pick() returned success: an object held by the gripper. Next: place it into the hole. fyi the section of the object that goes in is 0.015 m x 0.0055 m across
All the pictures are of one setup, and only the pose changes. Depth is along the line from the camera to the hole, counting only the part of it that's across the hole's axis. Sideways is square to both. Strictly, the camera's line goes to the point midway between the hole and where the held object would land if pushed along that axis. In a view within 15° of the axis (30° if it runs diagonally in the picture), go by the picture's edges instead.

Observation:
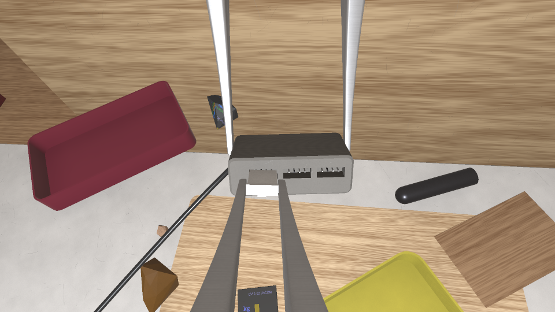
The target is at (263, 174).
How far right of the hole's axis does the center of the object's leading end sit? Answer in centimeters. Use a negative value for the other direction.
0.0
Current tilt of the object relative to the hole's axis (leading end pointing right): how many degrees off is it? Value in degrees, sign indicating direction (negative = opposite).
0
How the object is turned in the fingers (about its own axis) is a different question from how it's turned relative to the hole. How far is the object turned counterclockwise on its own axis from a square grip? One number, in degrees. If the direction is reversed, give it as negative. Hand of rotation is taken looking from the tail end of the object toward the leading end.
0
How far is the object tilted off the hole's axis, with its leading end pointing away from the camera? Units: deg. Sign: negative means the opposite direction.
1
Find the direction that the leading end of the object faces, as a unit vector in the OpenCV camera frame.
[-0.01, -0.40, 0.92]

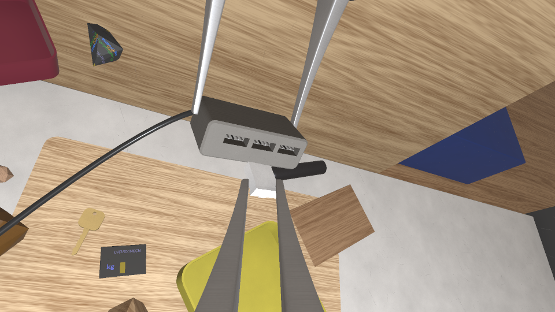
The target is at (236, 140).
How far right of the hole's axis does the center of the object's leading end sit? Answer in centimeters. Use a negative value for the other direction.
0.3
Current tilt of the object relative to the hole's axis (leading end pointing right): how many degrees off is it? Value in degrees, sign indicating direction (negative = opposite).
8
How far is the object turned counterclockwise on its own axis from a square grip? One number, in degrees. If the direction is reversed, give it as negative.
-33
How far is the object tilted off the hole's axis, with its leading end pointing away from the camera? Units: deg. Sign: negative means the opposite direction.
-15
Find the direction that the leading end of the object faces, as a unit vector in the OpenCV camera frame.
[-0.30, -0.75, 0.59]

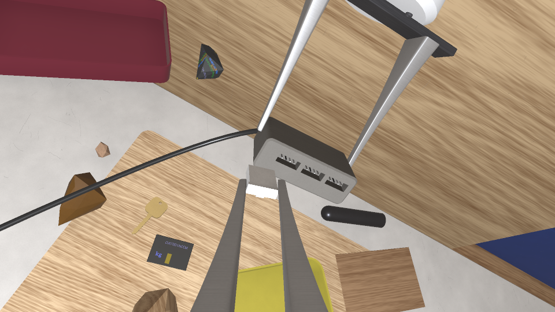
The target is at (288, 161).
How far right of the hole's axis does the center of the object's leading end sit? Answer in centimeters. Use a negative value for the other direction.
-1.7
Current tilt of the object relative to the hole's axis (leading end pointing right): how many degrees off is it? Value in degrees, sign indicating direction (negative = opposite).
-3
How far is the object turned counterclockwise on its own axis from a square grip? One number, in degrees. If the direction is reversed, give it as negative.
-17
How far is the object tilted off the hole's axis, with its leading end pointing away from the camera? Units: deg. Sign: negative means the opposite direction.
-5
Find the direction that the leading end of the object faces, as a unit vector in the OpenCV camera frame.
[-0.11, -0.54, 0.83]

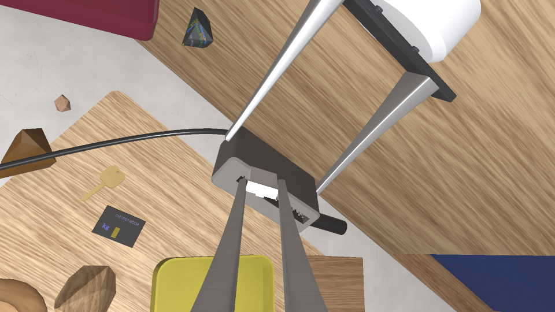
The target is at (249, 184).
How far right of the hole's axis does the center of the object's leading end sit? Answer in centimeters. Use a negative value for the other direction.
0.7
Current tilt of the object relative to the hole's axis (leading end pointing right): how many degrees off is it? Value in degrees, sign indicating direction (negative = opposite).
-1
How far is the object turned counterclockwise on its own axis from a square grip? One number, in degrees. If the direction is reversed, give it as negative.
-18
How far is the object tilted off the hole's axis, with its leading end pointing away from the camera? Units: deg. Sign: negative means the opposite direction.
10
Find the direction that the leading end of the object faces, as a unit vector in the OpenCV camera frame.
[-0.03, -0.41, 0.91]

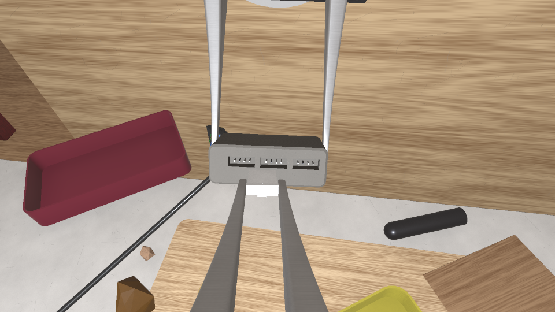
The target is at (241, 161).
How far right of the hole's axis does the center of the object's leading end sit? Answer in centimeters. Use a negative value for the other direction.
1.4
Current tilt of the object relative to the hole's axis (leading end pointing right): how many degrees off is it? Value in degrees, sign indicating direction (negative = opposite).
-6
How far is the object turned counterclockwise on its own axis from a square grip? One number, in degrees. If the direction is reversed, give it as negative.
0
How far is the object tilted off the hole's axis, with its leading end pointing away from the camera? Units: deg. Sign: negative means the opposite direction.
-8
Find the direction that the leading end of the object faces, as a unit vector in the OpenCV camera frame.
[-0.03, -0.41, 0.91]

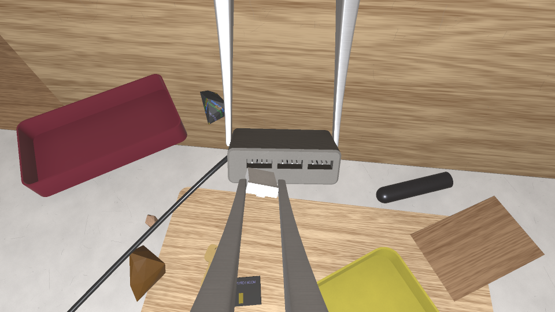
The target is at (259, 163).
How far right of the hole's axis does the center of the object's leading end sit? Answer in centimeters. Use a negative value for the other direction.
0.0
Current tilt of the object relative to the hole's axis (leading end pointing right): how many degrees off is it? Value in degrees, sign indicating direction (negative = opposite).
-6
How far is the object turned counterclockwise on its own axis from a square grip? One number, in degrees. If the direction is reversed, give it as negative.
-14
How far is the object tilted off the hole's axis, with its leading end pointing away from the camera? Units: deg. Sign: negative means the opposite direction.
0
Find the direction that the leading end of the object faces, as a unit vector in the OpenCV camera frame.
[-0.13, -0.41, 0.90]
